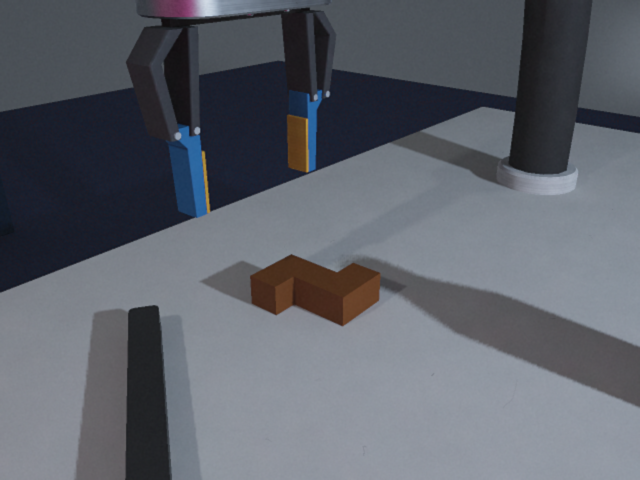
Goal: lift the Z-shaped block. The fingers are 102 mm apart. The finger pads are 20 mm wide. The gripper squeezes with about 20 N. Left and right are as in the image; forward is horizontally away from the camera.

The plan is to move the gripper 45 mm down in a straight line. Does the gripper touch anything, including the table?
No
